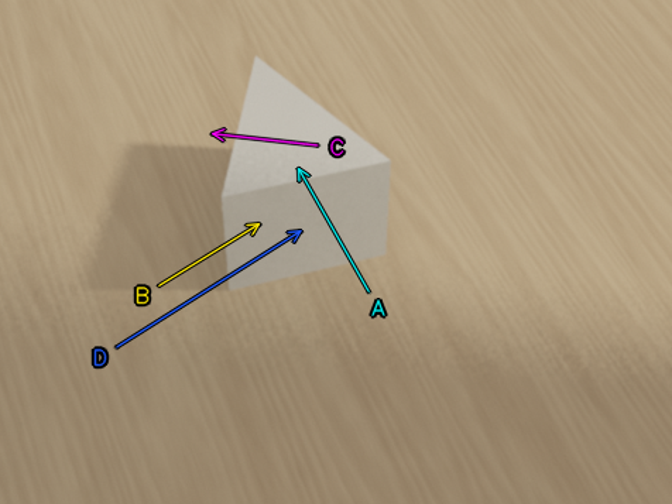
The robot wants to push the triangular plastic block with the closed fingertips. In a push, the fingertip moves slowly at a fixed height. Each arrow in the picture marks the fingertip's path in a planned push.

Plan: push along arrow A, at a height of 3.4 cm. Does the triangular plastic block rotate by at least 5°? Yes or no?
No
